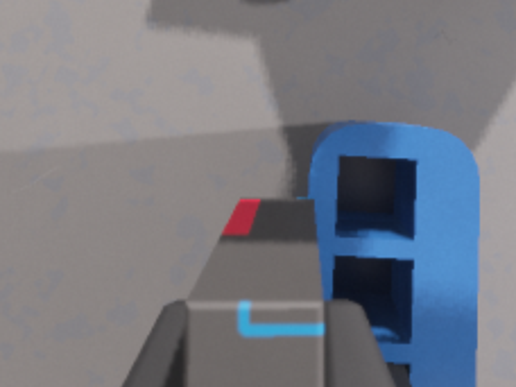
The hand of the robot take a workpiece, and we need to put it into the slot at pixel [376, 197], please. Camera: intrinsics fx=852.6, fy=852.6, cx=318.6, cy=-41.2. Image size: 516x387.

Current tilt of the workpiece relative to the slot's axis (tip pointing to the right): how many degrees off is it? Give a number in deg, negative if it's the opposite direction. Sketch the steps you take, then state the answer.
Tip at (276, 236)
50 mm back along its center line: (265, 305)
If it were straight, that would be at (260, 291)
The difference has a component of 5.4 px to the right
At about 7.55 px/mm, that's 5.4 / 7.55 = 0.7 mm
Its tail end leans asin(0.7 / 50) = 1° that way, so its tip points to the left
Answer: -1

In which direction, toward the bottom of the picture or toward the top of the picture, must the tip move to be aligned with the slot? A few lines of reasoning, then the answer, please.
Tip at (276, 236), slot at (376, 197)
Gap along the axis ≈ 8.3 mm
Pushed straight in, it lands at (278, 229)
Its miss has a component of 32.1 px toward the bottom of the picture
Scale that way ≈ 5.17 px/mm
Offset = 32.1 / 5.17 = 6.2 mm
Answer: up

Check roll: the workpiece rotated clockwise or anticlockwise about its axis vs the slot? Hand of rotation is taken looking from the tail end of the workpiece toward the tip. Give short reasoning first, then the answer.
Across its tip, its midline runs from (242, 236) to (311, 235)
Matched to the slot, that would run from (242, 234) to (311, 237)
So it's rolled about 3° anticlockwise
Answer: anticlockwise

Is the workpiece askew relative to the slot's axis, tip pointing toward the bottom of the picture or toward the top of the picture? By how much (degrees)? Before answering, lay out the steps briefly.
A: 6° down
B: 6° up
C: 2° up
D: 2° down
Tip at (276, 236)
50 mm back along its center line: (265, 305)
If it were straight, that would be at (260, 291)
The difference has a component of 14.1 px toward the bottom of the picture
At about 7.95 px/mm, that's 14.1 / 7.95 = 1.8 mm
Its tail end leans asin(1.8 / 50) = 2° that way, so its tip points toward the top of the picture
Answer: C

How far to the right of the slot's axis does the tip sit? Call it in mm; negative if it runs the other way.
-19.6

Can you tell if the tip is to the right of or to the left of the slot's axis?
left

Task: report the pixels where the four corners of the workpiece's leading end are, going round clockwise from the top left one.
(242, 200), (311, 200), (311, 271), (242, 271)

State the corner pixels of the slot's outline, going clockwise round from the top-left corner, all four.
(338, 155), (417, 159), (414, 241), (334, 236)

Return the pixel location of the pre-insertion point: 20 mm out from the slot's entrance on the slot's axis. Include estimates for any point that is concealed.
(384, 209)
